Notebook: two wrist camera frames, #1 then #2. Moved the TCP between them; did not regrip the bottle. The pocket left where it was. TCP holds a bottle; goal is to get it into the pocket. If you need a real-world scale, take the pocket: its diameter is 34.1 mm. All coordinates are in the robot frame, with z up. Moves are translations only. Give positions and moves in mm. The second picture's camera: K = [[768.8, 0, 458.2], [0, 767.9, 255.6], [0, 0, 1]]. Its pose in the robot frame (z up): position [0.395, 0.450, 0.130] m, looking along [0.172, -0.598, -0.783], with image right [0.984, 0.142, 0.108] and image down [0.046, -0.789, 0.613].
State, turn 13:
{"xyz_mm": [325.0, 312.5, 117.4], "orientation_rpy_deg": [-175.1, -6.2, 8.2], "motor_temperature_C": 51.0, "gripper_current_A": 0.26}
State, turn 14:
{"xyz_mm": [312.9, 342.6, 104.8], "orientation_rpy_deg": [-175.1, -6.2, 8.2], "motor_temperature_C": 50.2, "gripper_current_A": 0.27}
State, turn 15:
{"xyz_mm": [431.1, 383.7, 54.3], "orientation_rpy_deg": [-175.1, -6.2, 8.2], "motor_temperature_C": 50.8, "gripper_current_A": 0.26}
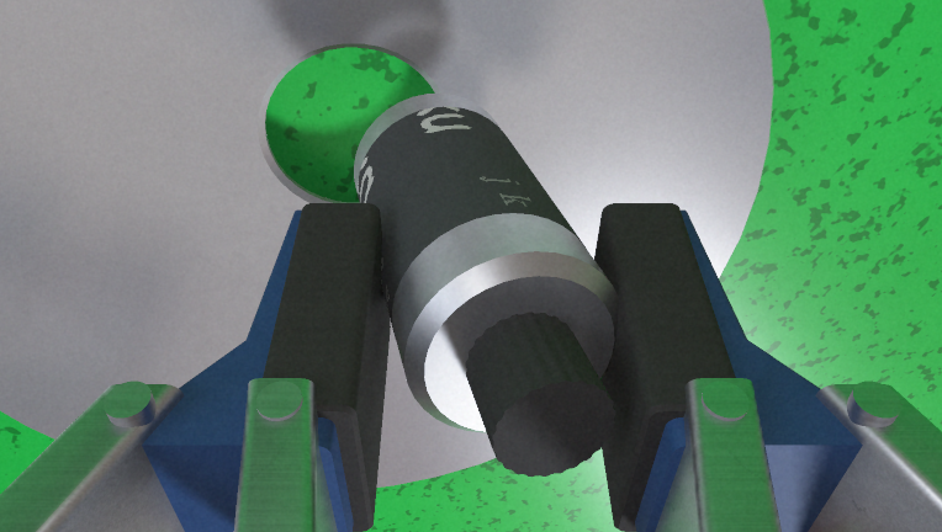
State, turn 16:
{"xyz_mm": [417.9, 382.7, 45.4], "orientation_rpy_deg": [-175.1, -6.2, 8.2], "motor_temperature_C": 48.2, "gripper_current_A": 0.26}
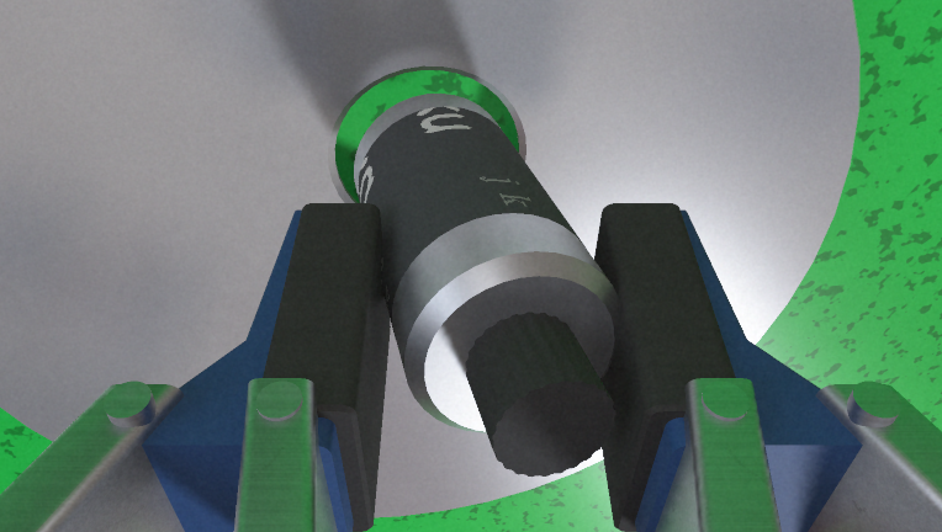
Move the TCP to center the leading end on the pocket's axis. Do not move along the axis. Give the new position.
[418.2, 380.9, 45.4]
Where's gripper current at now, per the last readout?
0.26 A
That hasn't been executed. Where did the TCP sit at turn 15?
[431.1, 383.7, 54.3]
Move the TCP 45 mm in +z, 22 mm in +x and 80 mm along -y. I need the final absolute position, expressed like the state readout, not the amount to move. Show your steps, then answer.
Now at [417.9, 382.7, 45.4]
Move by [22.0, -80.0, 45.0]
x: 417.9 + 22.0 = 439.9
y: 382.7 - 80.0 = 302.7
z: 45.4 + 45.0 = 90.4
So: [439.9, 302.7, 90.4]
